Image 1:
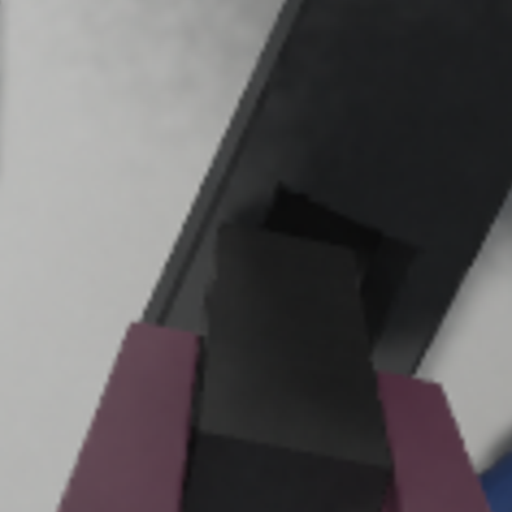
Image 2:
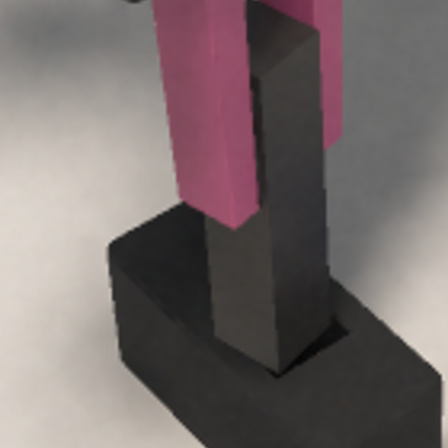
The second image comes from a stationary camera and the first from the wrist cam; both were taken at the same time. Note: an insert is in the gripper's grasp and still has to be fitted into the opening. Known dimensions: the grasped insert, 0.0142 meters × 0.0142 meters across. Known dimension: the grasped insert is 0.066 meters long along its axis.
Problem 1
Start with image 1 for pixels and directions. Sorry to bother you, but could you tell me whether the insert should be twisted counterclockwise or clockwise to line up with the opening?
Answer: Clockwise
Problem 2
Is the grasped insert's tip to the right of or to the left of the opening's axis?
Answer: left
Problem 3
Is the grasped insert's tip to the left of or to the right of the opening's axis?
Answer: left
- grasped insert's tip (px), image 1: (272, 299)
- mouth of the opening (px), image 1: (317, 286)
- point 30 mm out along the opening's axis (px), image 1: (326, 370)
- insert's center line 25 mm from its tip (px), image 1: (273, 370)
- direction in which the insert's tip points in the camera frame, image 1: [-0.06, -0.41, 0.91]
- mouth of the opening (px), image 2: (285, 326)
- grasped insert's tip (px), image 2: (273, 330)
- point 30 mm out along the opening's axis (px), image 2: (278, 203)
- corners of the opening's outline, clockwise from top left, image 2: (221, 322), (294, 279), (350, 330), (277, 376)
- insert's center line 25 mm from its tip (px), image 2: (266, 226)
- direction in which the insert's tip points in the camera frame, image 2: [0.02, 0.77, 0.64]
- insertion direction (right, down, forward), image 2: [0.02, 0.77, 0.64]
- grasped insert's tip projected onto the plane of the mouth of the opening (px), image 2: (274, 346)
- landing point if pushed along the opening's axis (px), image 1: (272, 289)
